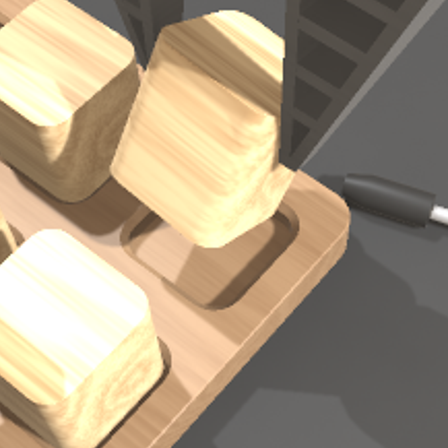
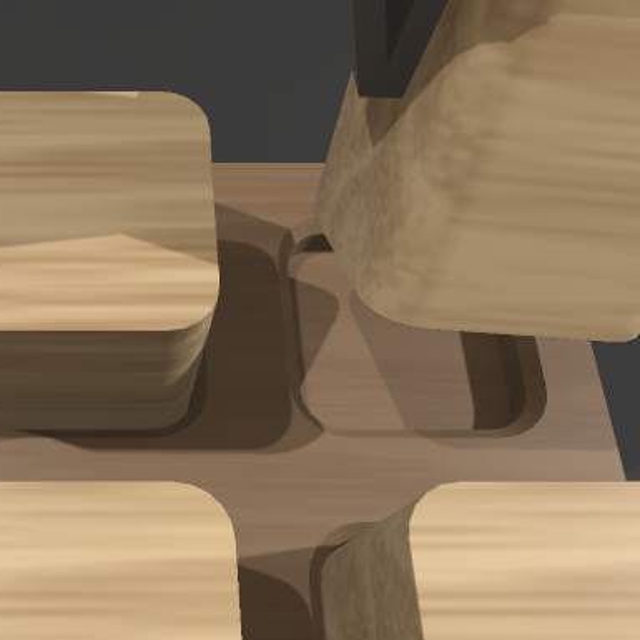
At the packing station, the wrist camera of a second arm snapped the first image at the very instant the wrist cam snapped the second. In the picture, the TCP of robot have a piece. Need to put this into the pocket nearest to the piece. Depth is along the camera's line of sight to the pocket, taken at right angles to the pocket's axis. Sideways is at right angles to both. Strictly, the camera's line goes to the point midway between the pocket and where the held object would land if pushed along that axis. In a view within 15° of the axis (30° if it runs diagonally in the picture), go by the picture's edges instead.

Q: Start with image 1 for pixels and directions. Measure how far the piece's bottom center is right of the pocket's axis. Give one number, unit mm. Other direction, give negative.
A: -3

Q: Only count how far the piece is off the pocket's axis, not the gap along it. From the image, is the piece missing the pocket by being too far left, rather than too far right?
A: Yes

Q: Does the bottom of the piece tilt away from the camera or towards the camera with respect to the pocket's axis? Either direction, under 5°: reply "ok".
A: towards

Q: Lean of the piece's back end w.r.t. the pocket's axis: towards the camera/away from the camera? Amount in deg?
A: 17° away

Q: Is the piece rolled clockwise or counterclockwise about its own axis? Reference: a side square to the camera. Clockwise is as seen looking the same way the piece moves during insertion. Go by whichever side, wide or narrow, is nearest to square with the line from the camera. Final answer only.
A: clockwise

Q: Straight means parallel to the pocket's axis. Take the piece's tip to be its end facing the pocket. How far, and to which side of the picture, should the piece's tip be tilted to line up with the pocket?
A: 25° to the right

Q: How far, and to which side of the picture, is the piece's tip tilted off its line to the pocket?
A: 25° to the left

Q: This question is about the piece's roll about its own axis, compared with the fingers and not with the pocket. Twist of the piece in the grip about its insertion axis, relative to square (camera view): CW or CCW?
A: CCW

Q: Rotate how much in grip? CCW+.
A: -2°

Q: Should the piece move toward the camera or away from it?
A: away

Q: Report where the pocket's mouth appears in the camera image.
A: [210, 230]

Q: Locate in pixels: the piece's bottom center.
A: [195, 189]

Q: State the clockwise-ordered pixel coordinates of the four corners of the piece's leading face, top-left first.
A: [99, 167], [185, 131], [283, 209], [207, 255]

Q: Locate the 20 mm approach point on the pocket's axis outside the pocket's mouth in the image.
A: [205, 187]

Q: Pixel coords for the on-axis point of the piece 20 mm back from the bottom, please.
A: [224, 124]

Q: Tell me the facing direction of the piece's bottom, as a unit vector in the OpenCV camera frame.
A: [-0.39, 0.68, 0.62]

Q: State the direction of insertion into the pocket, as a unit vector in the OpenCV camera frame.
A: [0.00, 0.46, 0.89]

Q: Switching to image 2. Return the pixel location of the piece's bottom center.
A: [460, 262]

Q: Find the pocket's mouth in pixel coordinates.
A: [407, 320]

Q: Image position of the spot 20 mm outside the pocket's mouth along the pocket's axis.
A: [463, 250]

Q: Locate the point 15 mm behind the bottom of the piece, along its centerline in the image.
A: [510, 149]

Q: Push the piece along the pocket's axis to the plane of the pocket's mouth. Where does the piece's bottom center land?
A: [402, 333]

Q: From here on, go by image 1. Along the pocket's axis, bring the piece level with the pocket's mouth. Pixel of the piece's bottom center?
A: [200, 234]
